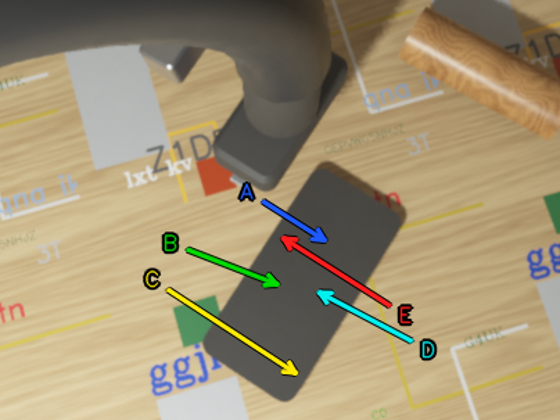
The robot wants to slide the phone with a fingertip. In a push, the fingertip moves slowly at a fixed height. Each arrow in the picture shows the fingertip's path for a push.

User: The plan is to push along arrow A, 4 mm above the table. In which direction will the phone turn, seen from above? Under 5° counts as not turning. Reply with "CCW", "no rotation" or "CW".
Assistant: CW
